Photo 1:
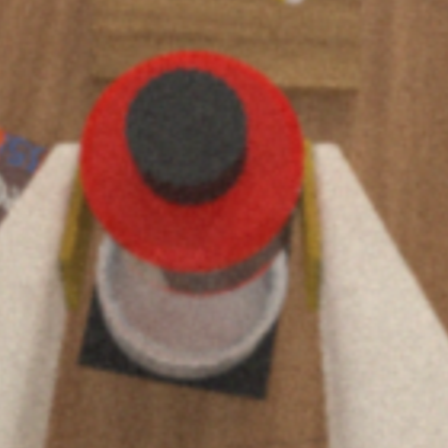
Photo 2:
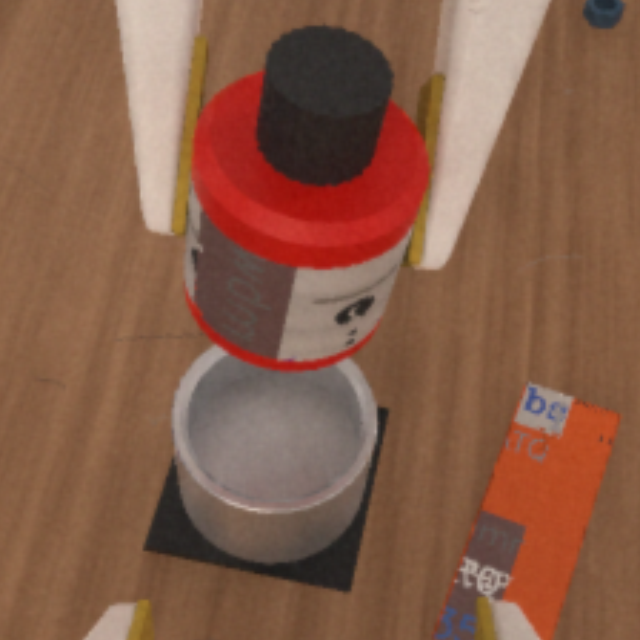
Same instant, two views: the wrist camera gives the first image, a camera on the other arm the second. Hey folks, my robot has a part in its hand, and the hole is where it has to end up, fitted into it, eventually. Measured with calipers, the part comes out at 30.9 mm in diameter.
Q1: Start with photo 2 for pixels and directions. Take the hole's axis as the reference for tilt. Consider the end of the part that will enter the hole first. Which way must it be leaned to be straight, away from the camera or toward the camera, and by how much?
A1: Away from the camera, 2°
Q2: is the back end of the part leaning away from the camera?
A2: yes
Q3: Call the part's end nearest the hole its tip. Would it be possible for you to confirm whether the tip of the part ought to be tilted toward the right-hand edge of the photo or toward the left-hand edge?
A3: It ought to be tilted toward the right-hand edge.
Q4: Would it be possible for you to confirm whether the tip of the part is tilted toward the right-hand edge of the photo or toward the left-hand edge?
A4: It is tilted toward the left-hand edge.
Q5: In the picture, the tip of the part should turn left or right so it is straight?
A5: right
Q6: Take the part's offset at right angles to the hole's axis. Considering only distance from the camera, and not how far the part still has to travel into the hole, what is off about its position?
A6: It is too close to the camera
